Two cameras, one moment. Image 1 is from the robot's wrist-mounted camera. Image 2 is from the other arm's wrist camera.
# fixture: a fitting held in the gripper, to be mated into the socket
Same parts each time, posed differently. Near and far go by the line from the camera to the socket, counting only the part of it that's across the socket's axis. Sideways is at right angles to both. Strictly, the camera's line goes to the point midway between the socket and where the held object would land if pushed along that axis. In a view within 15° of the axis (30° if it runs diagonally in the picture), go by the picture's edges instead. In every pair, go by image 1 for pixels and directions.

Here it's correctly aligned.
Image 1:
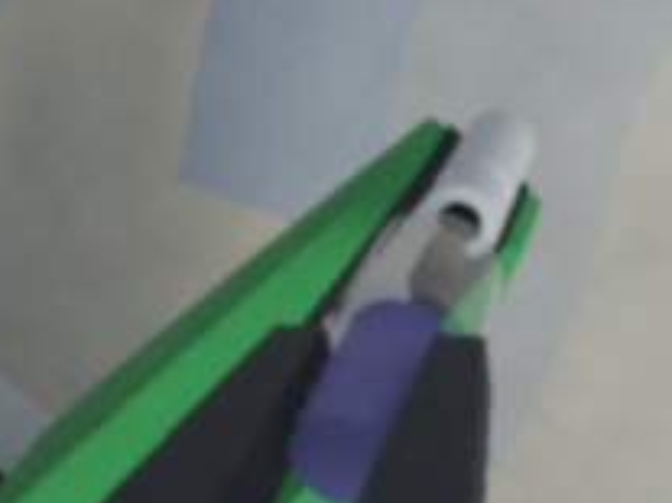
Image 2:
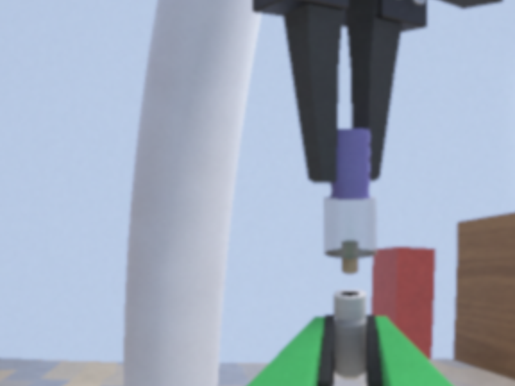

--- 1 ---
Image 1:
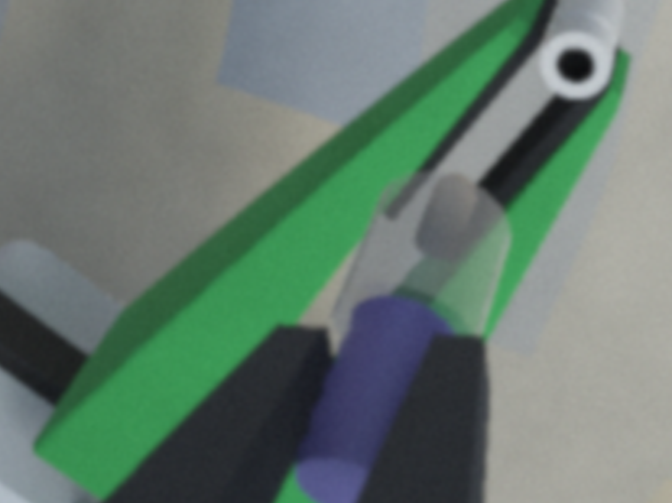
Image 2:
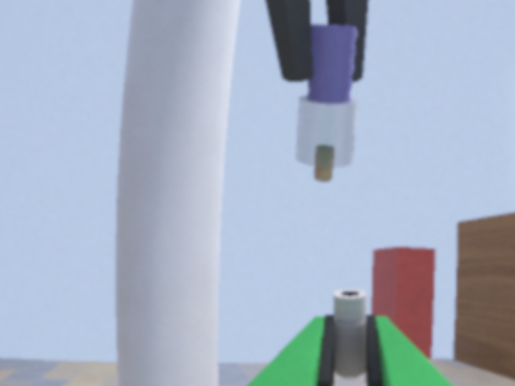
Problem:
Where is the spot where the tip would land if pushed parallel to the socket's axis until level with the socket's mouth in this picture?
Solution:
[503, 70]

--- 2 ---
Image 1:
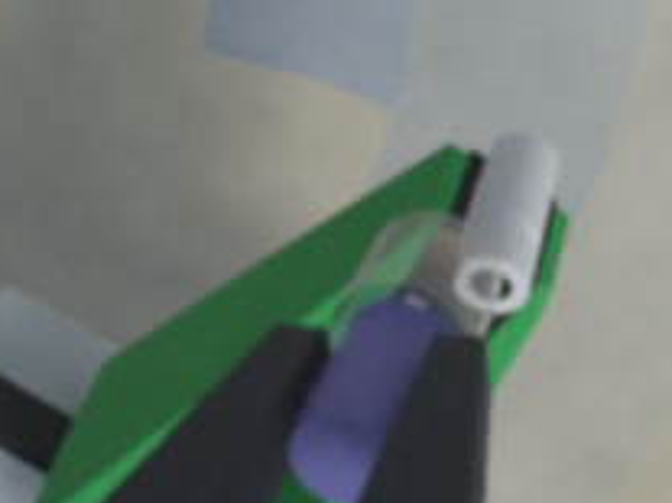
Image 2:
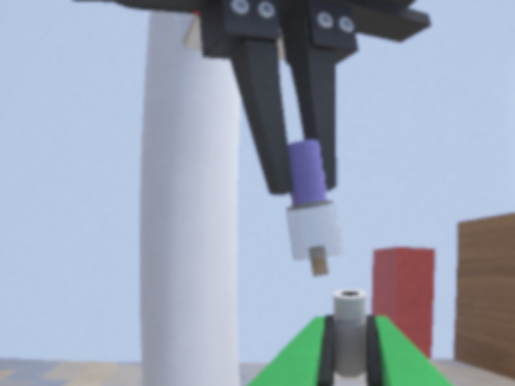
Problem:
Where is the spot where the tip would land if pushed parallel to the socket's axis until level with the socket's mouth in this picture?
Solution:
[455, 224]

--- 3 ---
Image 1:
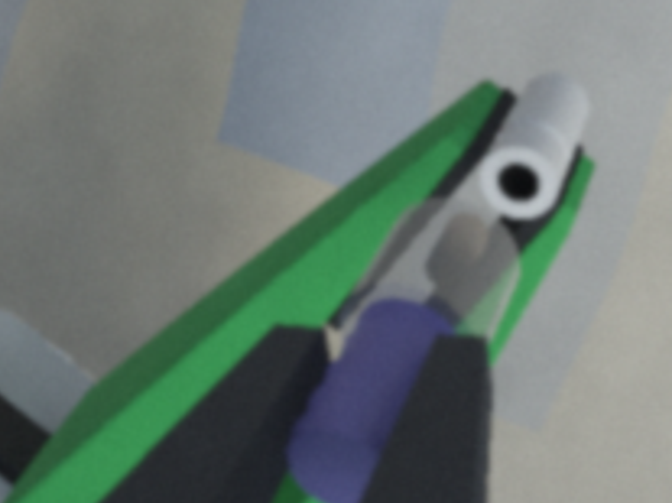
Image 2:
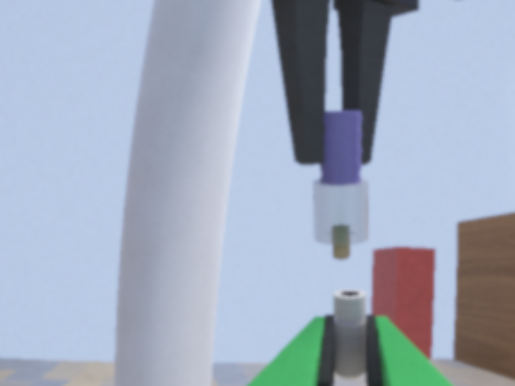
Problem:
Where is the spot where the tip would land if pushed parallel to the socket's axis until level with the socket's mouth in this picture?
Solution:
[491, 183]

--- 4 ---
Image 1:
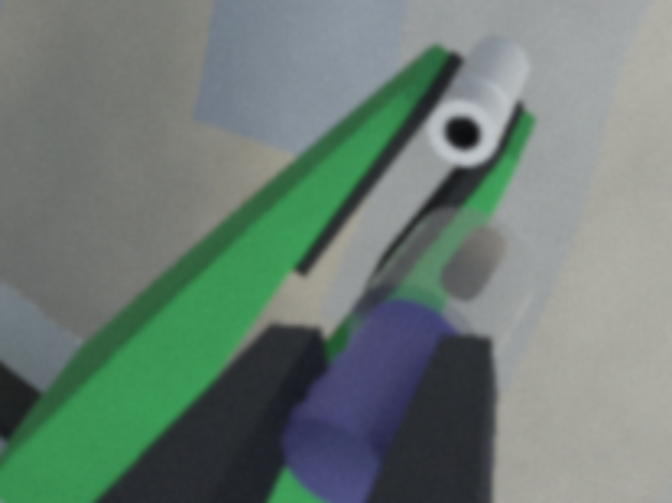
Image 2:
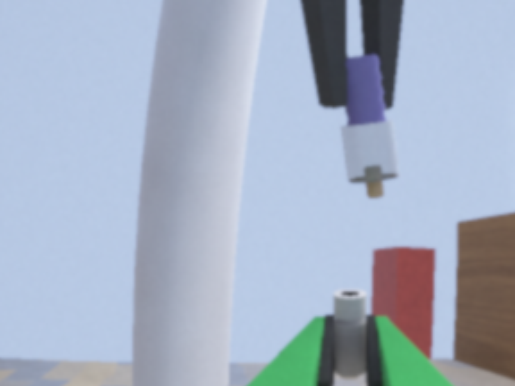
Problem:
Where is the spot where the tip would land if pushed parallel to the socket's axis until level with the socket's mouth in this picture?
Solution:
[529, 138]

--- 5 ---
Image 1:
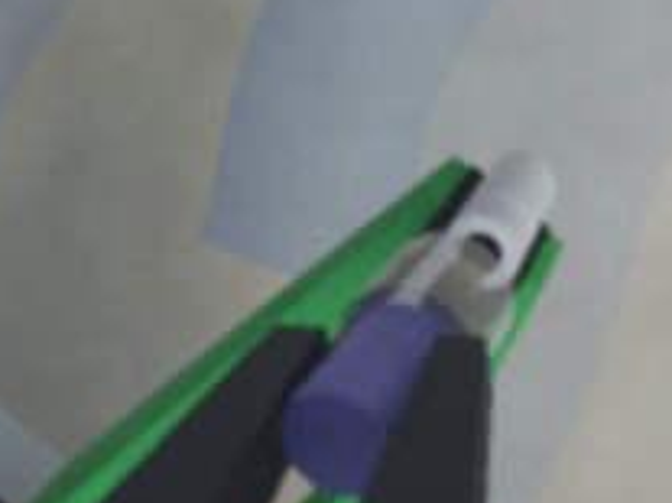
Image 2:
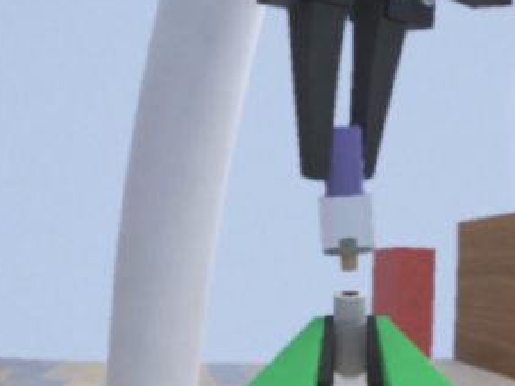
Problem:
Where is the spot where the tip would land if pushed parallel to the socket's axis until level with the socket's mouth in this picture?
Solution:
[479, 252]
